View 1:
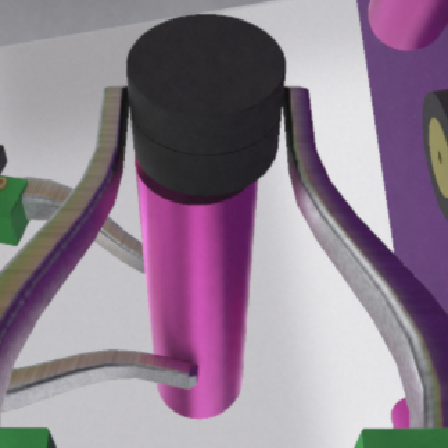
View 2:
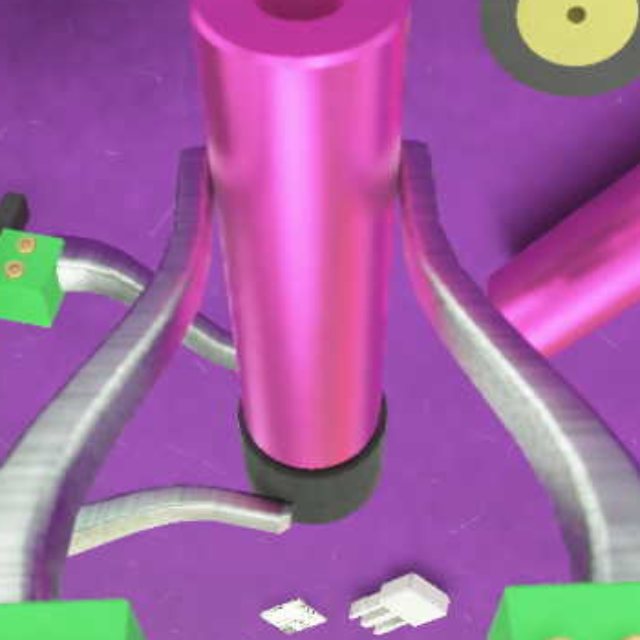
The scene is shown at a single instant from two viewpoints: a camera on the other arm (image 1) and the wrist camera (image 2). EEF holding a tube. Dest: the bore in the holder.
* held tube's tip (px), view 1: [197, 156]
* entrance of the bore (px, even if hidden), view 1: [205, 140]
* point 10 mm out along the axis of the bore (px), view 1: [205, 169]
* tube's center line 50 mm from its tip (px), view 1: [198, 276]
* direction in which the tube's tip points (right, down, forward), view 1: [0.00, -0.71, -0.70]
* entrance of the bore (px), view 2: [312, 409]
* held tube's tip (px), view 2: [311, 404]
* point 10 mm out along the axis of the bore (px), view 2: [312, 386]
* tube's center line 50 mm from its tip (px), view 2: [307, 266]
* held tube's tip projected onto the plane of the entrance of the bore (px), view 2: [312, 417]
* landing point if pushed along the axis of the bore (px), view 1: [197, 139]
